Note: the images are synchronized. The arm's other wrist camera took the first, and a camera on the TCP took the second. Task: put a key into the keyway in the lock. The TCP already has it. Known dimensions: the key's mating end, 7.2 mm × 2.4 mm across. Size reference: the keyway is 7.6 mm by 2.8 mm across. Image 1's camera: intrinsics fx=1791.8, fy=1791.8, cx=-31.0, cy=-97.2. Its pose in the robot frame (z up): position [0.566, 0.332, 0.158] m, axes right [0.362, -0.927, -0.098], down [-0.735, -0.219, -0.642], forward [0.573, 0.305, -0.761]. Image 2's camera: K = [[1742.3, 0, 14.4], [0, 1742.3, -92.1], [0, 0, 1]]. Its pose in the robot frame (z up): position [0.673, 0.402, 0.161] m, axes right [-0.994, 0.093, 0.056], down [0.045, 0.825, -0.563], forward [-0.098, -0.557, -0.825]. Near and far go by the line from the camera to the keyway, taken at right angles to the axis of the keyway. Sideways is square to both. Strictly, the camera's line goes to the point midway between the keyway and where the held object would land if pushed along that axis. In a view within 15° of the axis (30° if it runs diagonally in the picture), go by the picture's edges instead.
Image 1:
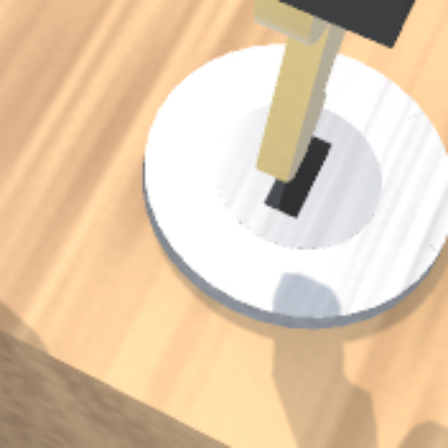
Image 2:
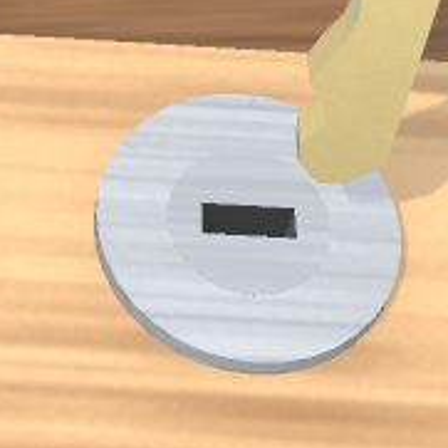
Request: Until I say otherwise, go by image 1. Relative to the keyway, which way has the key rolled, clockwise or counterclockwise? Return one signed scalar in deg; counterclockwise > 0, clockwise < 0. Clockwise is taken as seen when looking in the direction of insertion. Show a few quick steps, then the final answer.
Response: Across its tip, its midline runs from [268, 153] to [299, 167]
Matched to the keyway, that would run from [268, 153] to [299, 167]
So it's rolled about 0°
Final answer: 0
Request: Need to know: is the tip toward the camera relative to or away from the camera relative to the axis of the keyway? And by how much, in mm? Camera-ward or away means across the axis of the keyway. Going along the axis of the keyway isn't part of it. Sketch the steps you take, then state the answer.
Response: Image 1: tip at [283, 160], keyway at [298, 173]
Image 2: tip at [329, 170], keyway at [248, 220]
Let g be the gap along the axis, d the offset away from image 1's camera, and s the offset to the right in image 1
s ≈ -1.3 mm
In image 1 it looks 0.7 mm out along the axis: 0.5 g + 0.86 d + 0.01 s = 0.7
In image 2 it looks 5.6 mm out along the axis: 0.53 g - 0.39 d + 0.75 s = 5.6
Solving: g = 9.1 mm, d = -4.5 mm
Final answer: toward, 4.5 mm
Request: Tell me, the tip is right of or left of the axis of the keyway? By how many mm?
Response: left, 1.3 mm
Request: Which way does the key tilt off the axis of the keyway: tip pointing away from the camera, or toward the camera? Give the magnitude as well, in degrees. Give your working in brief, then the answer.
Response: If it were straight, the key would be seen about 30° from end-on
It's seen about 33° from end-on
Its tail end leans 33 - 30 = 3° away from the camera, so its tip points toward the camera
Final answer: toward, 3°
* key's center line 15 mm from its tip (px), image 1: [315, 42]
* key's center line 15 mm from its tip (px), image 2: [361, 56]
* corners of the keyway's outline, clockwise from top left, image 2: [200, 202], [294, 208], [297, 239], [202, 233]
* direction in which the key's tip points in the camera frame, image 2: [-0.01, 0.64, 0.77]
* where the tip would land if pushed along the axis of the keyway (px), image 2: [307, 230]
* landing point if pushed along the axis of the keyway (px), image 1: [268, 217]
